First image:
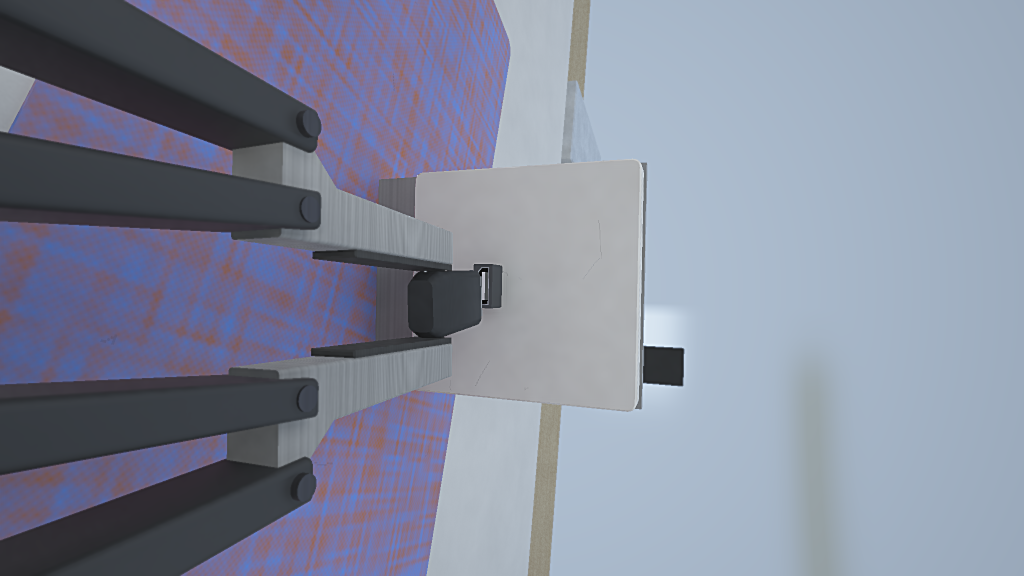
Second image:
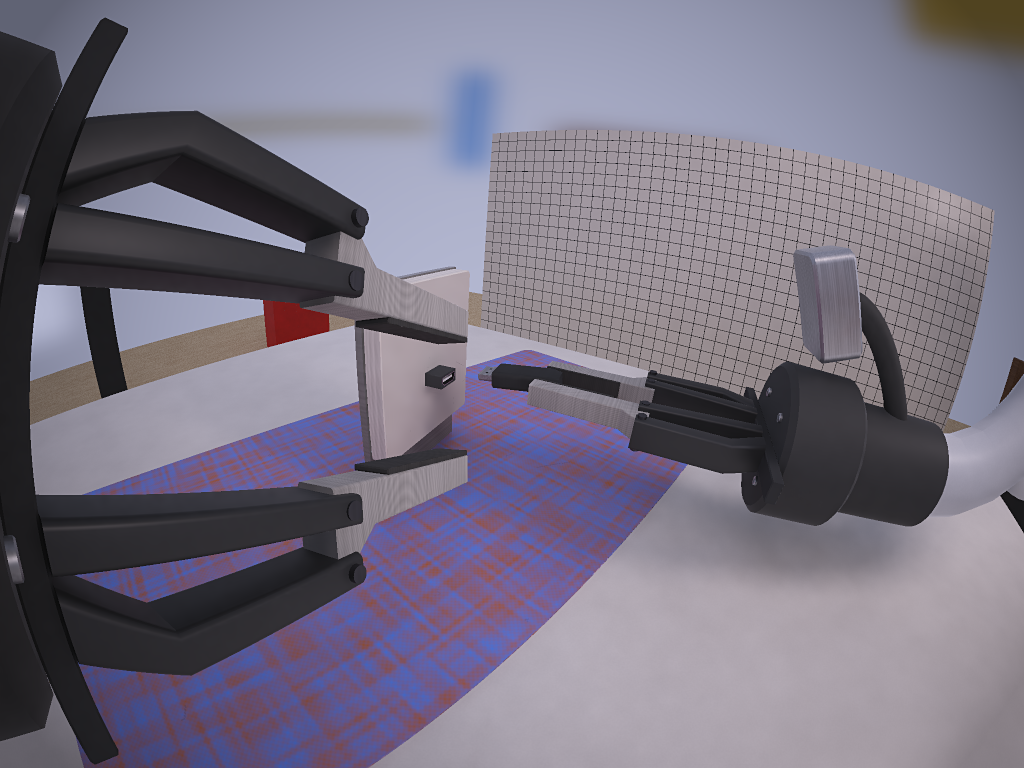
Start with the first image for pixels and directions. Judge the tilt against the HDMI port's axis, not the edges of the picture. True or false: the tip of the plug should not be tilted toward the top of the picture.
True

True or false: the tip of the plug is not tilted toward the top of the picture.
False

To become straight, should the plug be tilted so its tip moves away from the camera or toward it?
It should be tilted so its tip moves toward the camera.

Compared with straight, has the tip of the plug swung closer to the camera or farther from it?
farther

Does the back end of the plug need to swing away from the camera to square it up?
Yes

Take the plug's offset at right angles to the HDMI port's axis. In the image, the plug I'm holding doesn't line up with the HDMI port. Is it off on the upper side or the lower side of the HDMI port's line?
lower

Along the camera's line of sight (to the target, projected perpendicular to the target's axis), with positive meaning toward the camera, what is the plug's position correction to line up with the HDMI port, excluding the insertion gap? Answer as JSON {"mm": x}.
{"mm": -5.9}
